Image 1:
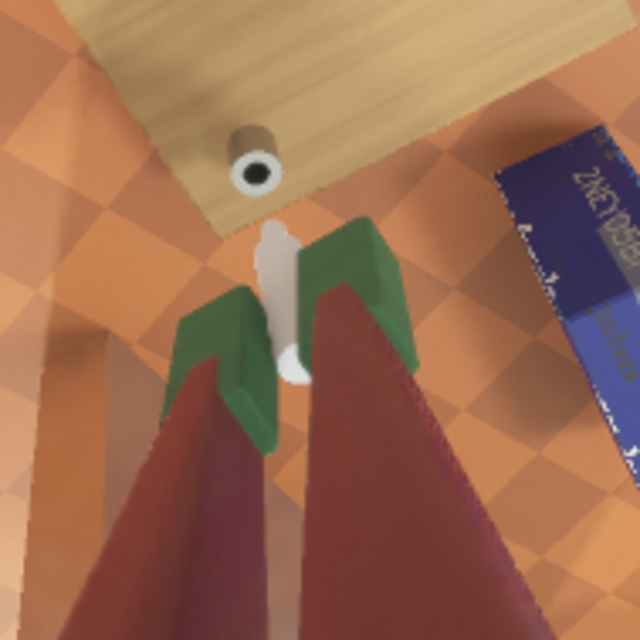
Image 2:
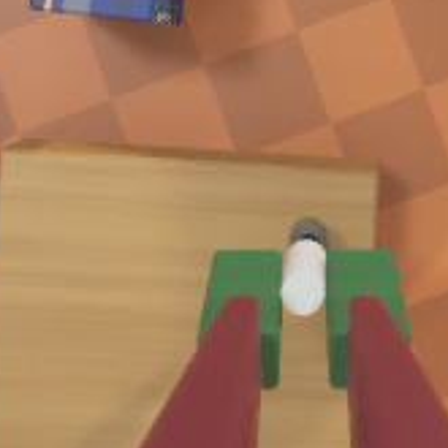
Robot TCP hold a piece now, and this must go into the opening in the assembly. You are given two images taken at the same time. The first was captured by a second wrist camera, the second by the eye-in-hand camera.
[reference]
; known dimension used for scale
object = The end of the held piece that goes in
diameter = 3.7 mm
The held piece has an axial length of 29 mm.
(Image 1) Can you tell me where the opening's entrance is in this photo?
(256, 173)

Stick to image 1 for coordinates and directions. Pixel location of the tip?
(271, 225)

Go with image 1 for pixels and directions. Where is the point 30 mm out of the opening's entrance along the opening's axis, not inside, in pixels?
(279, 302)

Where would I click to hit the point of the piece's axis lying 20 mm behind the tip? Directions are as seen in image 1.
(292, 316)

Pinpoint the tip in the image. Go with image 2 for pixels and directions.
(307, 251)

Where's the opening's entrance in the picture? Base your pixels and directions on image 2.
(308, 245)

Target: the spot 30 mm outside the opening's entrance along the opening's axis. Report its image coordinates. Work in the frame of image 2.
(309, 285)

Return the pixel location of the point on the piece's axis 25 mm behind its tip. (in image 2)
(303, 287)

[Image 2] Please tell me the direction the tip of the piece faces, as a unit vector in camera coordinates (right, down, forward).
[0.03, 0.01, 1.00]

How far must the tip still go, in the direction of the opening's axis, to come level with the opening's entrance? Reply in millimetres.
11.8 mm

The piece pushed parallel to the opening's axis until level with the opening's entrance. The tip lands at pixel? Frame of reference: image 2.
(307, 237)

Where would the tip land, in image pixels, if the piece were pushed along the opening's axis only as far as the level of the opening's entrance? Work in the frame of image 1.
(263, 179)

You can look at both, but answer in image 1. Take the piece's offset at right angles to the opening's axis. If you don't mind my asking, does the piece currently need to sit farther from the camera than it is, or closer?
closer

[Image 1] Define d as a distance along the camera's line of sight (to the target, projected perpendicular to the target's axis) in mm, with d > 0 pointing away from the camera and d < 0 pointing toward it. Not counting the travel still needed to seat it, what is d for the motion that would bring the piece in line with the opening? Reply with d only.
-1.2

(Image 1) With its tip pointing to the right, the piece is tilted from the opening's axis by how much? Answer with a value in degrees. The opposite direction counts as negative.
-1.7

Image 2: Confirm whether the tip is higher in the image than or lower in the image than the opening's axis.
Higher
